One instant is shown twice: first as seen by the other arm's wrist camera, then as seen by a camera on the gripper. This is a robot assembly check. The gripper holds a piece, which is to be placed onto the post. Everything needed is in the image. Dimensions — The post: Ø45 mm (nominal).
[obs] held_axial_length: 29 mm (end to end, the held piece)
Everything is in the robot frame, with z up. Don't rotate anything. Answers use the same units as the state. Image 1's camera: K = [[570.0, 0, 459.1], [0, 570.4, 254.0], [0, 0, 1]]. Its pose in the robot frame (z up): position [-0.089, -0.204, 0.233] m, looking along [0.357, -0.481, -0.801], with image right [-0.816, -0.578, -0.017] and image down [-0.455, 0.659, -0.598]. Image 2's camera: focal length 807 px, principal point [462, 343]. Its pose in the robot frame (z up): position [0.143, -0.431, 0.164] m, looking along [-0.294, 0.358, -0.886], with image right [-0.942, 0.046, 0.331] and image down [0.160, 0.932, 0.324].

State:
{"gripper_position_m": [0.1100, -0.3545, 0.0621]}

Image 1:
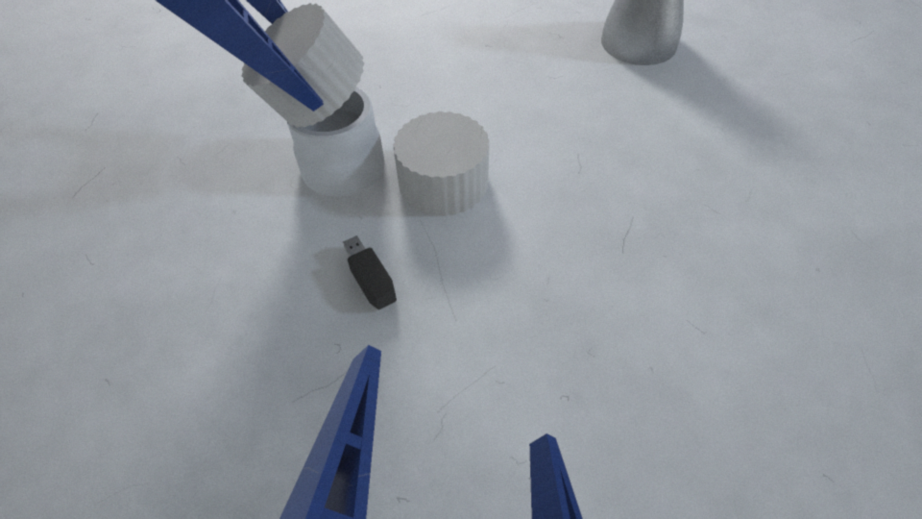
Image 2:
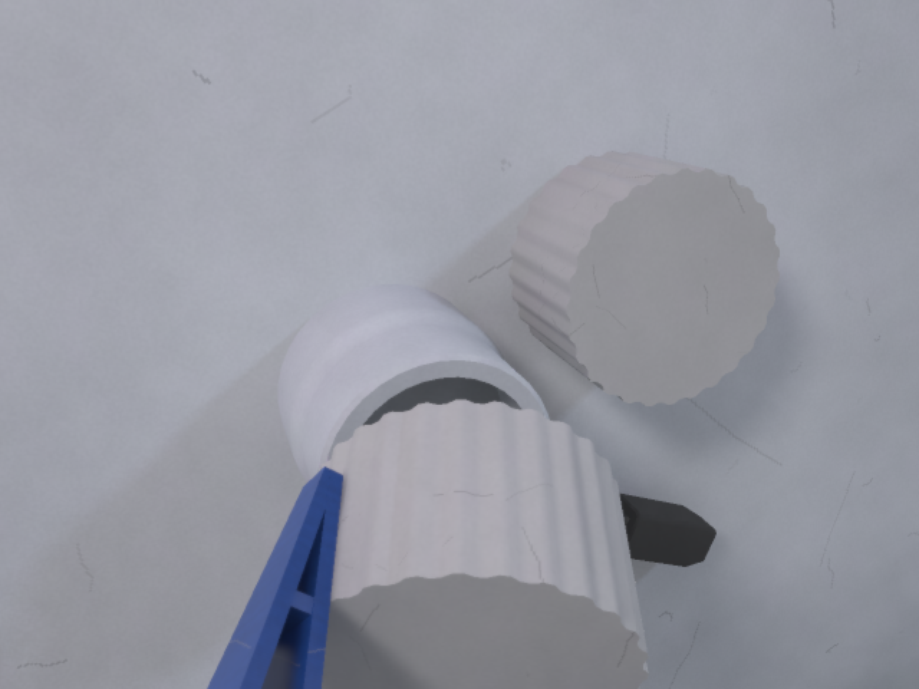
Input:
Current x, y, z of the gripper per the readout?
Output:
[0.1100, -0.3545, 0.0621]

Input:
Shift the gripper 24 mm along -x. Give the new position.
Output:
[0.0860, -0.3545, 0.0621]

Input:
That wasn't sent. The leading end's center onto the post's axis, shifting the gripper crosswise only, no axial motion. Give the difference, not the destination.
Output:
[-0.0001, 0.0001, 0.0000]
